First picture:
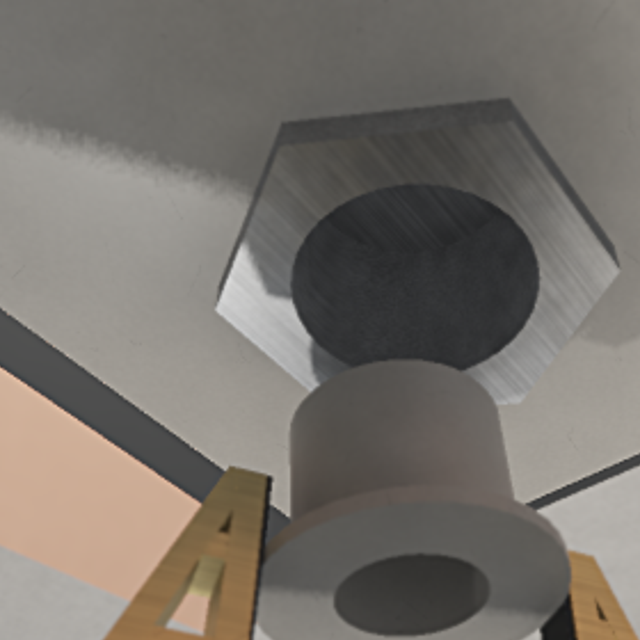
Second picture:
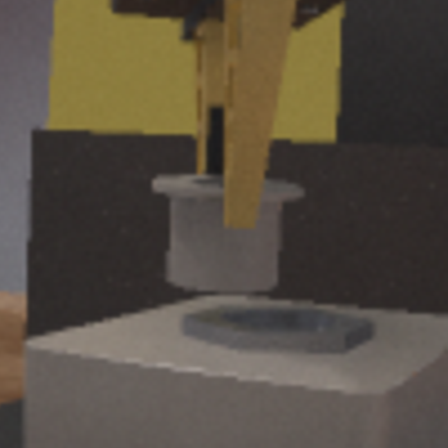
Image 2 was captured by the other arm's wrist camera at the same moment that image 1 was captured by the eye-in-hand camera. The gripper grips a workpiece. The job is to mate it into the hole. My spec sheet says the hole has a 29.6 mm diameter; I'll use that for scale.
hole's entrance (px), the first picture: (415,290)
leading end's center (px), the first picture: (395,434)
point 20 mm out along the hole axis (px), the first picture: (421,413)
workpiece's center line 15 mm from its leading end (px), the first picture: (405,532)
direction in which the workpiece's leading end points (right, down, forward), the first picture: [-0.09, -0.79, 0.61]
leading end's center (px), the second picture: (222,281)
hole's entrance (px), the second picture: (279,318)
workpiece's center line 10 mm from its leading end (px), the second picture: (224,240)
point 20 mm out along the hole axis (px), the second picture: (283,238)
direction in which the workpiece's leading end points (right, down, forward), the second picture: [-0.06, 1.00, 0.08]
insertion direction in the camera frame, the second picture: [-0.05, 1.00, 0.01]
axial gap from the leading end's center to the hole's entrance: 9.3 mm
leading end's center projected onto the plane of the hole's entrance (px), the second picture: (220,319)
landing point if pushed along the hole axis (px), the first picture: (394,381)

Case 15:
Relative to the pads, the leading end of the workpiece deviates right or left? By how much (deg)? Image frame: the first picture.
left, 6°

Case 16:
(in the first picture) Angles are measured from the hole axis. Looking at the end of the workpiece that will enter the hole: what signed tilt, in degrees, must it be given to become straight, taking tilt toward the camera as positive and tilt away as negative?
-2°

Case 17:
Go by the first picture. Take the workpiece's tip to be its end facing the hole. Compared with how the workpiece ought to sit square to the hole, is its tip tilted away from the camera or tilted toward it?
Toward it

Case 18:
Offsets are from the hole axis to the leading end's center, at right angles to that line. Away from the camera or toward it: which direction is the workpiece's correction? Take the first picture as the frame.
Toward the camera.

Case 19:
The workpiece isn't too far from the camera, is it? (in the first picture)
Yes, it is.

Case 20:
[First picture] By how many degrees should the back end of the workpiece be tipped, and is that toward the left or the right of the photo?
3°, toward the left.
